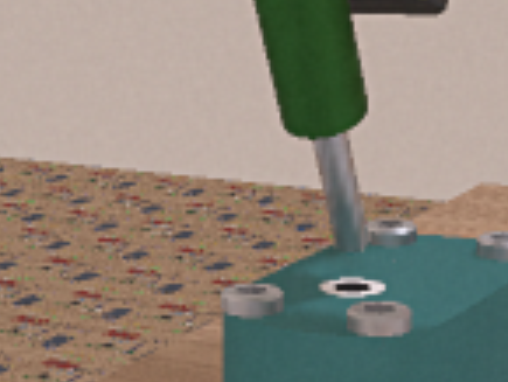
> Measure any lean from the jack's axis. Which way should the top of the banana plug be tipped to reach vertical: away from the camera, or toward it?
away
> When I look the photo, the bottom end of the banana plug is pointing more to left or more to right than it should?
right
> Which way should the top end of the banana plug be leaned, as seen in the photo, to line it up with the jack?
Right
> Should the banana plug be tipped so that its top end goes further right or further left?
right
